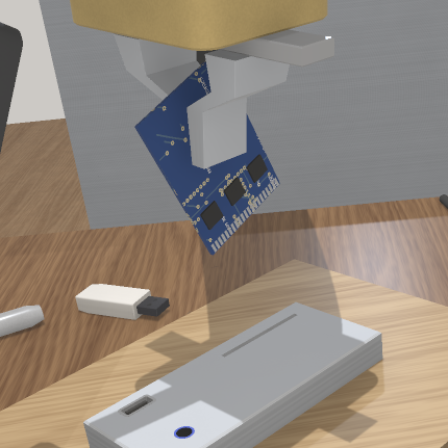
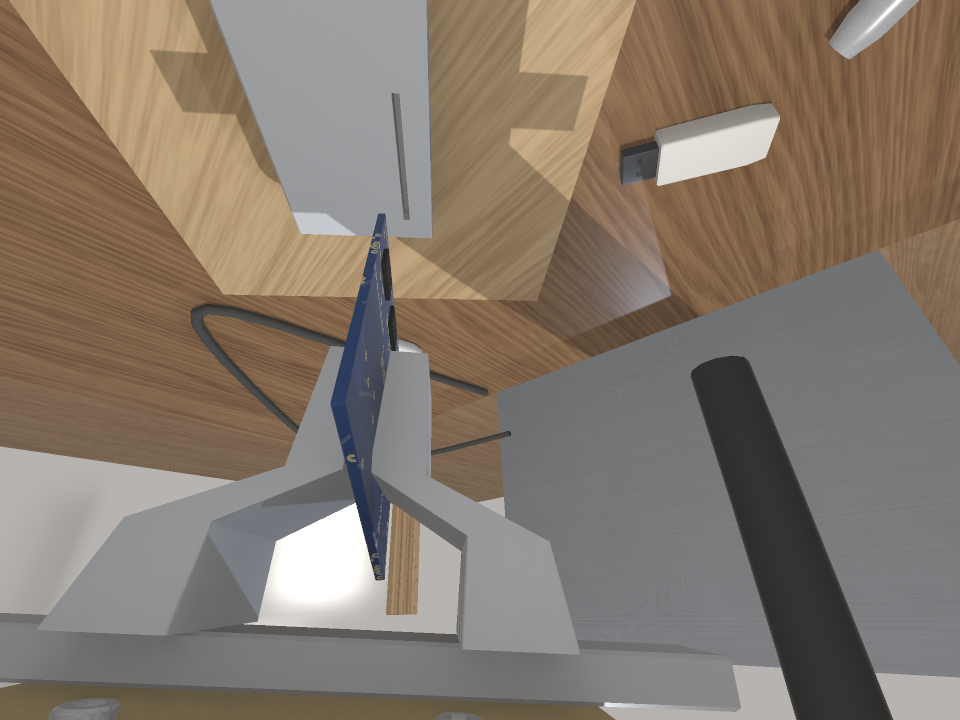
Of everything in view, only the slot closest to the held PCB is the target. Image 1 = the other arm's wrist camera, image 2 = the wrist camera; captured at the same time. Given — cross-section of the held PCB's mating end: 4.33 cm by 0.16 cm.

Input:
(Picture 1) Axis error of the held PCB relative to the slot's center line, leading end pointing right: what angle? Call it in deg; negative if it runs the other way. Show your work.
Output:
Leading end at (246, 218)
50 mm back along its center line: (190, 113)
If it were straight, that would be at (230, 90)
The difference has a component of 42.4 px left
At about 2.77 px/mm, that's 42.4 / 2.77 = 15.3 mm
Its tail end leans asin(15.3 / 50) = 18° that way, so its leading end points right
Final answer: 18

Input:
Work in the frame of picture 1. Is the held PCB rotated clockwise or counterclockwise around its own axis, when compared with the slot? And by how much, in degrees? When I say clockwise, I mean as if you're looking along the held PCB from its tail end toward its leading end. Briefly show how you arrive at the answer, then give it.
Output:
Across its leading end, its midline runs from (212, 254) to (278, 183)
Matched to the slot, that would run from (212, 254) to (279, 184)
So it's rolled about 1° counterclockwise
Final answer: counterclockwise, 1 degree

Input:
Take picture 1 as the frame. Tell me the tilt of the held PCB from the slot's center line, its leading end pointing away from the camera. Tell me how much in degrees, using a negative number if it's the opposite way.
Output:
13
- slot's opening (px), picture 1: (260, 334)
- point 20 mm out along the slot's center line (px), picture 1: (255, 292)
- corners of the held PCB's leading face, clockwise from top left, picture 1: (277, 183), (280, 184), (213, 255), (211, 254)
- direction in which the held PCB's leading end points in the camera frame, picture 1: [0.38, 0.66, 0.65]
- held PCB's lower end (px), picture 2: (390, 298)
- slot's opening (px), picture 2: (401, 165)
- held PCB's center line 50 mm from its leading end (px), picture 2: (371, 454)
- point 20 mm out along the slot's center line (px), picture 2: (398, 208)
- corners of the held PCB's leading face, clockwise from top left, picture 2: (378, 214), (385, 214), (400, 362), (394, 363)
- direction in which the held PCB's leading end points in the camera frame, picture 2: [-0.11, -0.62, 0.77]
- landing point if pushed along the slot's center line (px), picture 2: (401, 165)
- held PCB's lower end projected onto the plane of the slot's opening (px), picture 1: (260, 334)

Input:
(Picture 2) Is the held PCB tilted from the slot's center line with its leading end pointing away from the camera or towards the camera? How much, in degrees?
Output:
away, 22 degrees

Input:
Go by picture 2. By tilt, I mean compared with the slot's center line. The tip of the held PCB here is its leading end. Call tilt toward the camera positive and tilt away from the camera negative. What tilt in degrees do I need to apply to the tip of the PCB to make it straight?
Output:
+22°
